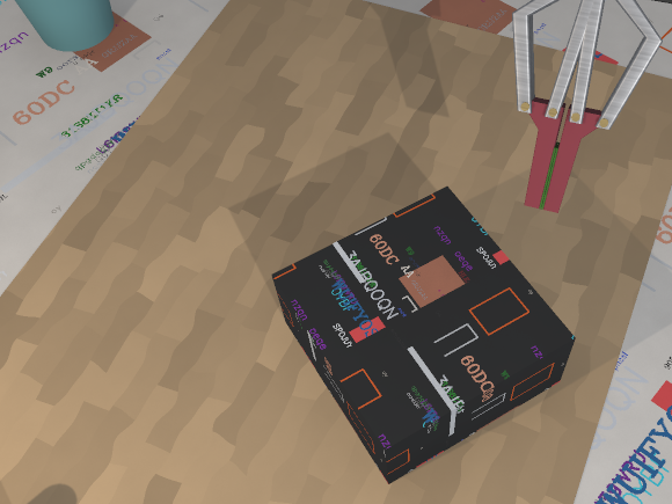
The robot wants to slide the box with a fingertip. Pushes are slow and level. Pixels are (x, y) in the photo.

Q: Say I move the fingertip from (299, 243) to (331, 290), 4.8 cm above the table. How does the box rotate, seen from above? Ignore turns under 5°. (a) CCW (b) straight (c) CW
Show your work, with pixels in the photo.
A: In the photo, it goes mostly down.
The center of mass is at (419, 329). Projected to the push's height, it's at (419, 313).
The push's line passes left of the center of mass.
Pushing down, left of the center of mass, turns it counterclockwise.
Answer: a
